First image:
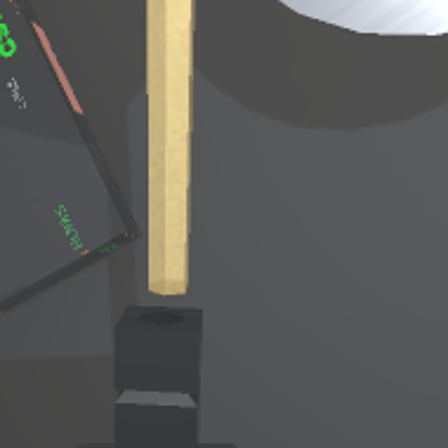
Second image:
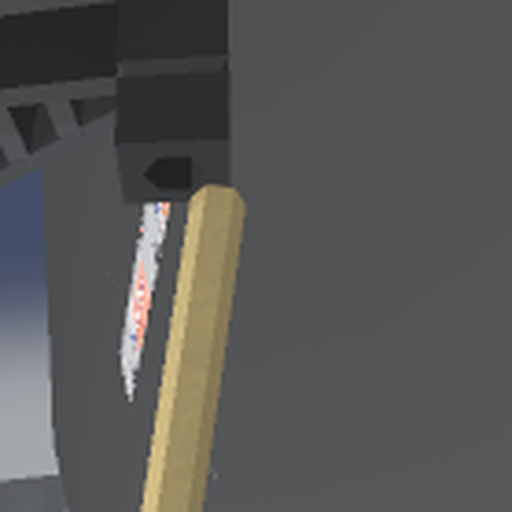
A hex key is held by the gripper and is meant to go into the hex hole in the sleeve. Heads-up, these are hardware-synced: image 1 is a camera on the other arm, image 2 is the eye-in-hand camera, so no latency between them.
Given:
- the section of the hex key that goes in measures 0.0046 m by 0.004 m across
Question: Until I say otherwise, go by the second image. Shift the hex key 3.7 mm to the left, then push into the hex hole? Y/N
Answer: No. Tilt the hex key's tail end 8° to the right, pivoting on its leading end. Turn it 5° anticlockwise, as seen from its tail end. Then make that move, and push it straight in.
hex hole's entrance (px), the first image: (161, 318)
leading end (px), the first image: (168, 290)
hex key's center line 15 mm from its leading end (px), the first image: (169, 151)
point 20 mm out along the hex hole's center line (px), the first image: (164, 120)
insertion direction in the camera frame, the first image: [-0.01, 0.96, 0.29]
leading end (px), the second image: (218, 197)
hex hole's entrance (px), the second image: (174, 173)
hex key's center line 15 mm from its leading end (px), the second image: (194, 361)
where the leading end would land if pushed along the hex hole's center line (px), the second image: (218, 174)
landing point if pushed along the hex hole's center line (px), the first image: (168, 309)
